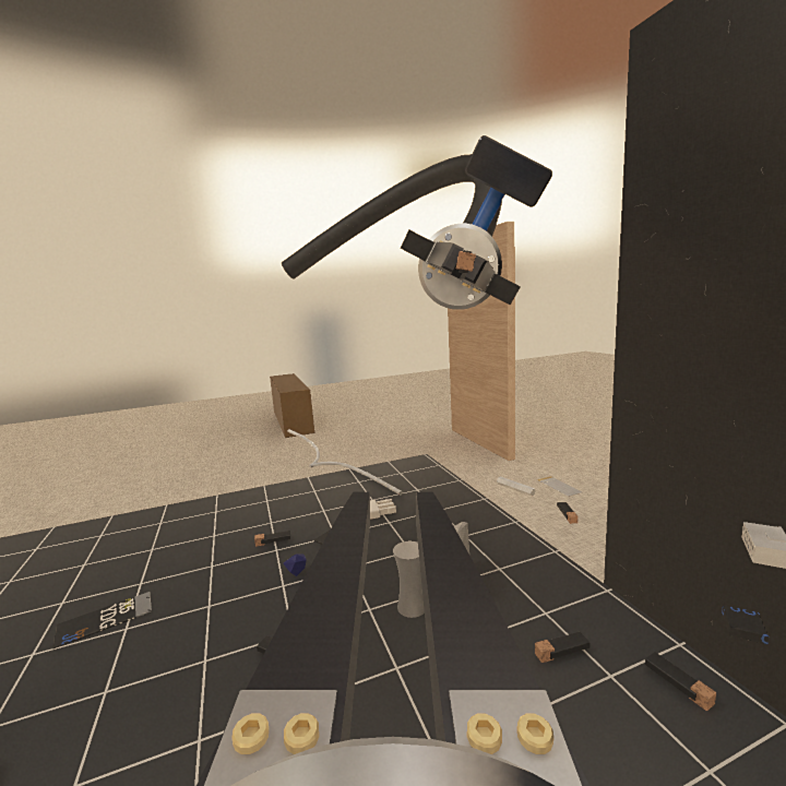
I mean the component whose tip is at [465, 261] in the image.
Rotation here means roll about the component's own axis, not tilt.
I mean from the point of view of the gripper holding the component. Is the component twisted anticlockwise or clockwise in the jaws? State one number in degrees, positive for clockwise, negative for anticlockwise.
+17
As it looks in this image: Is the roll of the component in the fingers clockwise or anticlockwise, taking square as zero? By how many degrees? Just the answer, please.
17° anticlockwise
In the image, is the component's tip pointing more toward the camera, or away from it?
toward
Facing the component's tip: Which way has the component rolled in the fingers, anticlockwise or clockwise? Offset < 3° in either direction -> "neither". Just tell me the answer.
anticlockwise
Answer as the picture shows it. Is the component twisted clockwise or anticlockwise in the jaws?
anticlockwise
